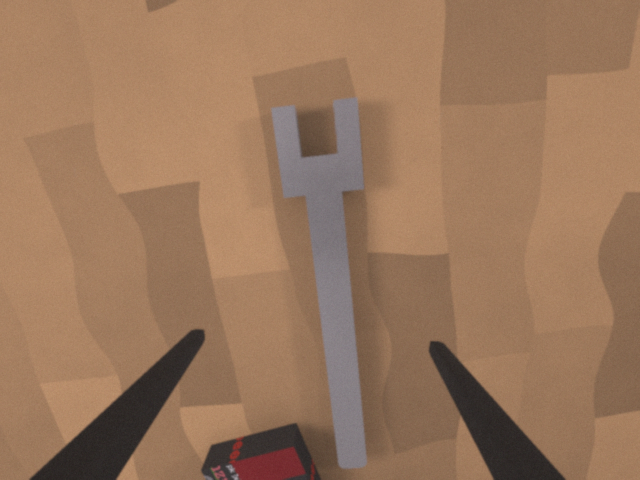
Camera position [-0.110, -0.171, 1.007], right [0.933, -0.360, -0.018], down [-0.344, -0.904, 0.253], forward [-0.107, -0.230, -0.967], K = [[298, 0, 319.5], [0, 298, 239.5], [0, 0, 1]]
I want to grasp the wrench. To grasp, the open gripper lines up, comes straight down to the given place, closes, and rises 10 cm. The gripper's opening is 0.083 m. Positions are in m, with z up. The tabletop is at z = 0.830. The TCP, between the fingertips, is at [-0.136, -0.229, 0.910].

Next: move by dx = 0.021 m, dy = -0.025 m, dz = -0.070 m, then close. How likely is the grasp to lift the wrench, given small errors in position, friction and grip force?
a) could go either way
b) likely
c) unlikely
a

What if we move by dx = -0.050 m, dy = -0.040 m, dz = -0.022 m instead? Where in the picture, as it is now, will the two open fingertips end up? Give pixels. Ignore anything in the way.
[168, 410] and [337, 418]

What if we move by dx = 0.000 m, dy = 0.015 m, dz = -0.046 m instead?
[226, 259] and [390, 267]
